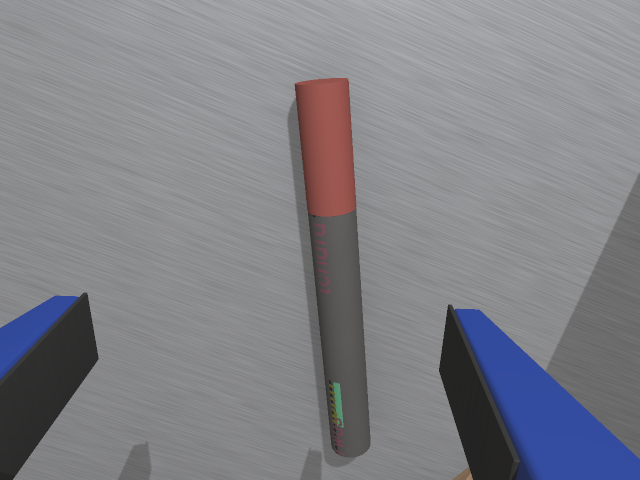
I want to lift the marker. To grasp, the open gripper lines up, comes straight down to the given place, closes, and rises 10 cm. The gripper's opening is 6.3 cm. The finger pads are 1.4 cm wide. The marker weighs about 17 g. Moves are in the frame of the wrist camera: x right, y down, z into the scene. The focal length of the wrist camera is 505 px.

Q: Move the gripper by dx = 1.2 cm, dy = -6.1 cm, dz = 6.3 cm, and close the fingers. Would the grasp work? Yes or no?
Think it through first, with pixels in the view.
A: Open fingertips: (225, 90) and (432, 96)
Their height above the table: 0.6 cm
Way in: clear.
The fingers overlap it by 1.0 cm from their tips.
Width at the pads: 1.6 cm
Once gripped, the pads press on it head-on.
Weight: about 17 g
Center of mass: (338, 287), 6.6 cm horizontally from the middle of where it's gripped
The pads can hold that.
Answer: Yes

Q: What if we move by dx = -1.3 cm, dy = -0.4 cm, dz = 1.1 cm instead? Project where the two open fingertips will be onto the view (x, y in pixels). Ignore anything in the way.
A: (51, 297) and (363, 307)

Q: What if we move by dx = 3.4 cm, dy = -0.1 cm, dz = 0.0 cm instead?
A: (279, 318) and (630, 330)
